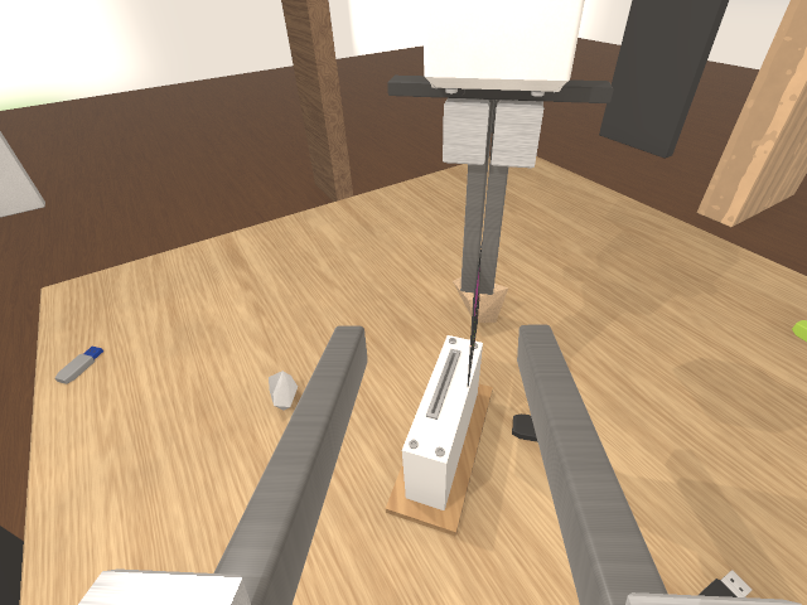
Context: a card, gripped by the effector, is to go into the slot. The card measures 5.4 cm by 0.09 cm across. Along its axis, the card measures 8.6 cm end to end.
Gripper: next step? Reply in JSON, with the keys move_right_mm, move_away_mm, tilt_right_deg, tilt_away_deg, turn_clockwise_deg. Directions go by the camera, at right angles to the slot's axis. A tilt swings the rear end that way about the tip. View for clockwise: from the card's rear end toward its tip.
{"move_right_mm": -18.1, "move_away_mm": -17.2, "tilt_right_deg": 1, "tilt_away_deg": 6, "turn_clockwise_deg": 7}
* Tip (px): (472, 354)
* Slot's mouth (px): (444, 380)
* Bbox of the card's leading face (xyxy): [467, 326, 477, 385]
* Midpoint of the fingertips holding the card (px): (477, 287)
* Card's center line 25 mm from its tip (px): (474, 331)
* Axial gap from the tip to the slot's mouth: 9.3 mm
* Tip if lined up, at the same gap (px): (444, 371)
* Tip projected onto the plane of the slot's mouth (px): (471, 363)
